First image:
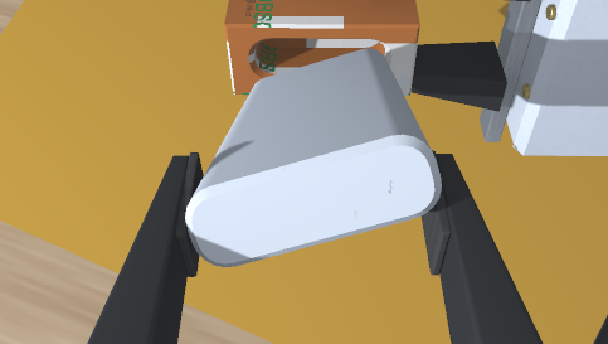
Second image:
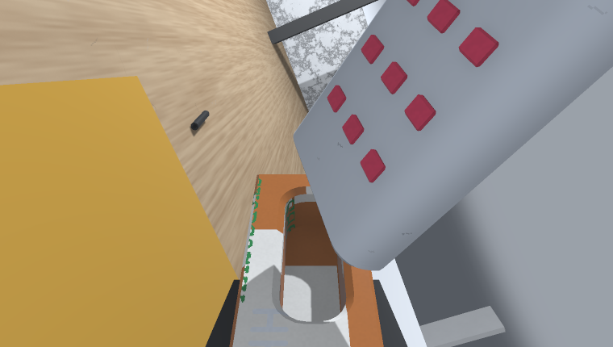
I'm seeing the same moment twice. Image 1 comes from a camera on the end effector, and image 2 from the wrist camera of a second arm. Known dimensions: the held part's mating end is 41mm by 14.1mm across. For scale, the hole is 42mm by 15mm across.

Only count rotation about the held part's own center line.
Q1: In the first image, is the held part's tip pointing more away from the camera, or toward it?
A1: Away
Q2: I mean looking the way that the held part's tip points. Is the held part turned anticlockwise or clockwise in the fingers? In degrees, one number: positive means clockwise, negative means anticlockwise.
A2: -16
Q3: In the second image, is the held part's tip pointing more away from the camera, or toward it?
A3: Away
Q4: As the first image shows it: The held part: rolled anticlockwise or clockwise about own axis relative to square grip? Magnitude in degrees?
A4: Anticlockwise, 16 degrees
